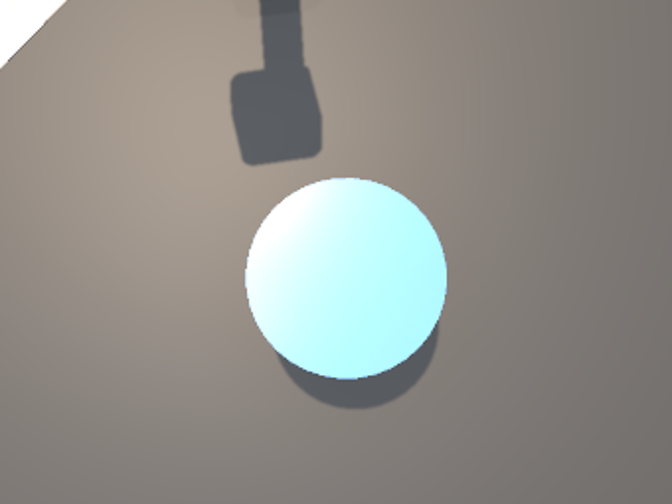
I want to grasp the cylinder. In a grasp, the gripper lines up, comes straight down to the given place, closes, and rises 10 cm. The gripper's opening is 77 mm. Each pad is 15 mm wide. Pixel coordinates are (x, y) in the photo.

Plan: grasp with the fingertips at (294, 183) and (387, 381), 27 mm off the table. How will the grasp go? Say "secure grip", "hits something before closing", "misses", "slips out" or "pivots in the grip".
secure grip
